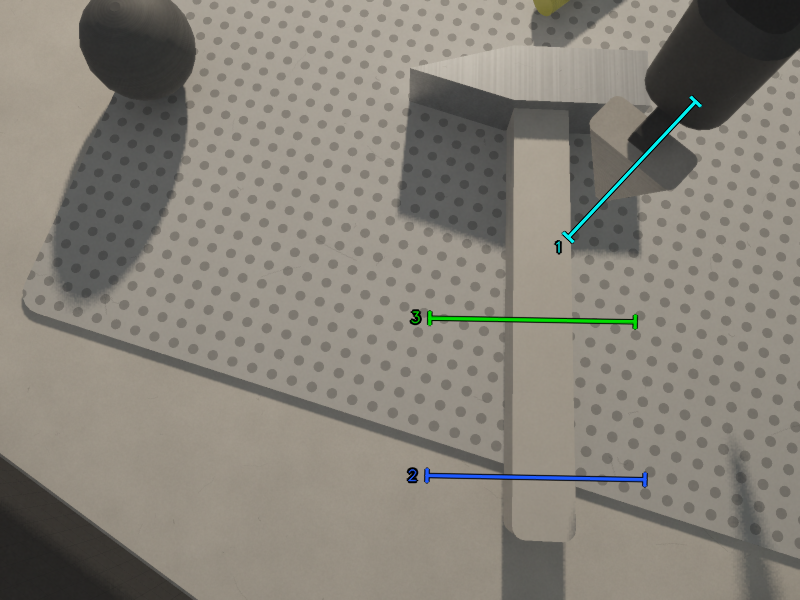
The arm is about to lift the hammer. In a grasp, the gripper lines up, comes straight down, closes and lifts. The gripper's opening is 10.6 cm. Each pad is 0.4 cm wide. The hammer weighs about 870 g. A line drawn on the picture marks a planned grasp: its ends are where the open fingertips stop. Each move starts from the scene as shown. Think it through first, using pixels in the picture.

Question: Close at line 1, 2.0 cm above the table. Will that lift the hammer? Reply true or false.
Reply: Open fingertips: (568, 237) and (695, 101)
Way in: a finger hits the hammer at (570, 236).
Answer: false

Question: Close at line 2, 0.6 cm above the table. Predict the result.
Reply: Open fingertips: (426, 475) and (644, 479)
Way in: clear.
The fingers overlap it by 1.8 cm from their tips.
Width at the pads: 2.8 cm
Once gripped, the pads press on it head-on.
Weight: about 870 g
Center of mass: (545, 112), 19.2 cm horizontally from the middle of where it's gripped
That's more twist than the pads can resist.
Answer: It swings in the fingers, since they grip too far from its center of mass.
